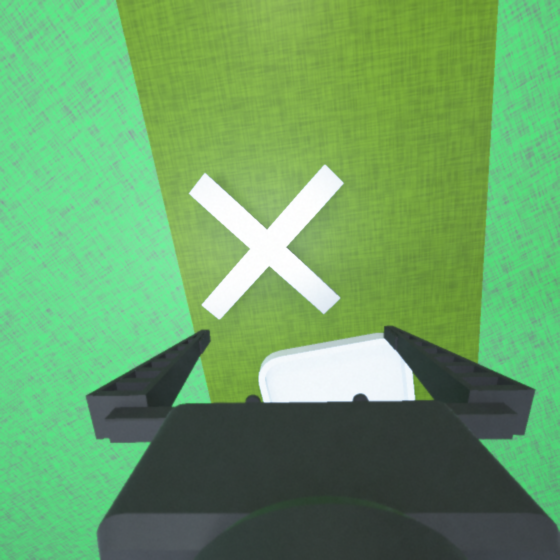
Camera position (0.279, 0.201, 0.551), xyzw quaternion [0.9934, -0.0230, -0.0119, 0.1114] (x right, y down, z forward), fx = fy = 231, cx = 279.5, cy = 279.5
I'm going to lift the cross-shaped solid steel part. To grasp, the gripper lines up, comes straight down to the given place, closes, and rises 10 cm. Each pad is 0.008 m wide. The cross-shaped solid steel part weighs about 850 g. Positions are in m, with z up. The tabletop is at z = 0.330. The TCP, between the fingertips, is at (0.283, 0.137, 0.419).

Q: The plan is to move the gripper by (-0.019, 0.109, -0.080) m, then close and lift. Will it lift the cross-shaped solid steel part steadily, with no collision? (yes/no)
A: no

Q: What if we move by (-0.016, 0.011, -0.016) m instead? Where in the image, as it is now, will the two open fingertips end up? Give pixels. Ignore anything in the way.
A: (192, 310) and (350, 307)

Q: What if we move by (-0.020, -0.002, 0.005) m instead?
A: (175, 342) and (352, 338)
